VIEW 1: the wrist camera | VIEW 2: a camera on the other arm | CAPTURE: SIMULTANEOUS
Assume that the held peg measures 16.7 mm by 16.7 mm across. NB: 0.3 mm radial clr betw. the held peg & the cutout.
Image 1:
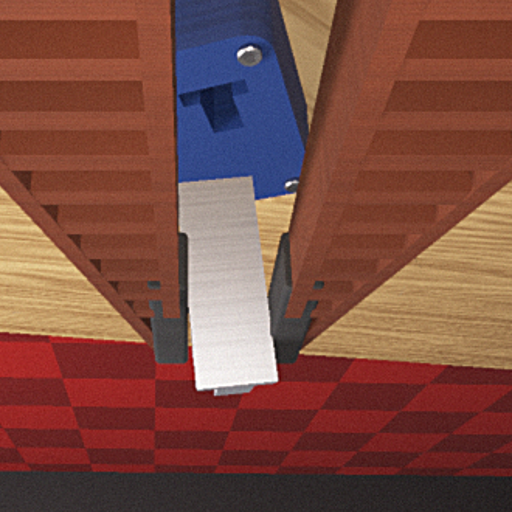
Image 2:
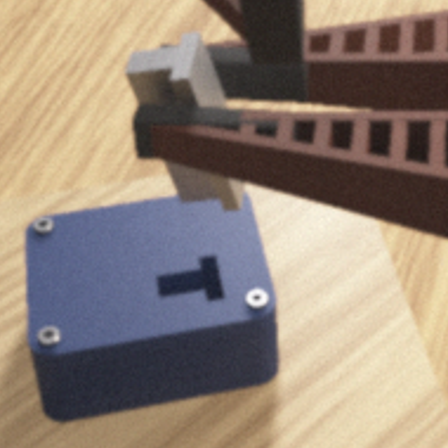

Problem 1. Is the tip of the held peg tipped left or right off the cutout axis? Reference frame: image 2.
Right

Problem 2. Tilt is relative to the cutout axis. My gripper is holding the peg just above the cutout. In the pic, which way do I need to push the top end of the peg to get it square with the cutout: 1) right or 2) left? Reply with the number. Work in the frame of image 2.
1

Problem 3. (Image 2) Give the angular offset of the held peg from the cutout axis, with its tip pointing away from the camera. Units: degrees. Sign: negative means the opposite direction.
+2.9

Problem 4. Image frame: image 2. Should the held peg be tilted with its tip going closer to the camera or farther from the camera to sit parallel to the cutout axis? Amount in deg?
2.9 deg closer

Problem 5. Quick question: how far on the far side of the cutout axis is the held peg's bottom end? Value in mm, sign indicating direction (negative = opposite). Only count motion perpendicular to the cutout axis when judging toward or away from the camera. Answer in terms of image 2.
+1

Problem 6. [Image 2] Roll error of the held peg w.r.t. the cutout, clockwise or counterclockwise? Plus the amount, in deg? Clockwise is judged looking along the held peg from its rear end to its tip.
18.4 deg clockwise

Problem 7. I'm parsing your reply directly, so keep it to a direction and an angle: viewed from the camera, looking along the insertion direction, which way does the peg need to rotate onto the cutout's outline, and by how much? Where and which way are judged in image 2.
counterclockwise 18.4°

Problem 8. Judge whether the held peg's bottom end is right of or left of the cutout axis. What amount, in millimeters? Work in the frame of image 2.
9 mm right

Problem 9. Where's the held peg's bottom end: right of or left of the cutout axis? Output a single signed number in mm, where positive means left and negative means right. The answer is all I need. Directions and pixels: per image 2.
-9
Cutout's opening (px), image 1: (220, 109)
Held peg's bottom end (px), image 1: (212, 194)
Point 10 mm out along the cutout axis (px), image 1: (221, 141)
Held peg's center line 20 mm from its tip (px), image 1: (221, 278)
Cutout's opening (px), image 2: (189, 281)
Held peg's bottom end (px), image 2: (214, 189)
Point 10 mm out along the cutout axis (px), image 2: (186, 254)
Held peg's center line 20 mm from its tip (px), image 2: (191, 133)
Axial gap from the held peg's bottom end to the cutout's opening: 31 mm
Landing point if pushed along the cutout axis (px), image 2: (221, 276)
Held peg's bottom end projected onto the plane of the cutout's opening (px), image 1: (210, 86)

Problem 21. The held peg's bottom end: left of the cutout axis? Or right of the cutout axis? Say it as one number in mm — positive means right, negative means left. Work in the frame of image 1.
-2

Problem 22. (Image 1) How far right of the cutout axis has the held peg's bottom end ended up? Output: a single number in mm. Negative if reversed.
-2
